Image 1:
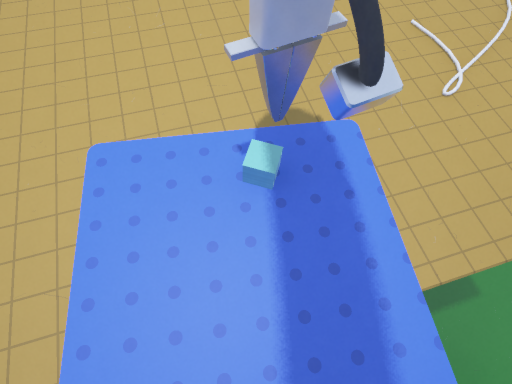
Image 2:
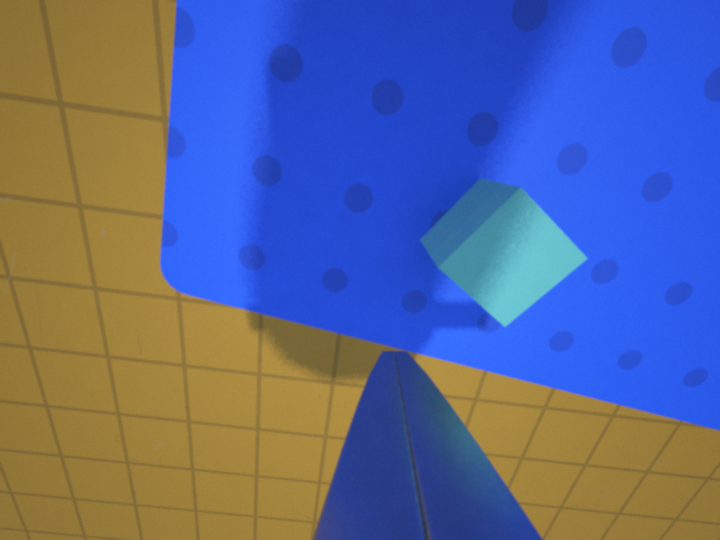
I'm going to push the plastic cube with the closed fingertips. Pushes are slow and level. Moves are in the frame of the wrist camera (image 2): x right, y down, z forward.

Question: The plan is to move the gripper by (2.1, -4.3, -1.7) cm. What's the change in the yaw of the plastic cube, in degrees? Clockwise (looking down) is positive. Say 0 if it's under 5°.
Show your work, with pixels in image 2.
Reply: The push goes from (393, 360) to (467, 239).
In image 2, it goes mostly up.
The center of mass is at (491, 247). Projected to the push's height, it's at (506, 258).
The push's line passes left of the center of mass.
Pushing up, left of the center of mass, turns it clockwise.
Answer: 39

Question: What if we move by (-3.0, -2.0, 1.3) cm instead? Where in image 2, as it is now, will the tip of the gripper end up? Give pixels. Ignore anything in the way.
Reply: (316, 302)

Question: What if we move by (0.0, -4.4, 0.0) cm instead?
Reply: (393, 242)

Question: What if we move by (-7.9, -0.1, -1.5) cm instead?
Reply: (151, 372)

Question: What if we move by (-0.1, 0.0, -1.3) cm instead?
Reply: (395, 372)
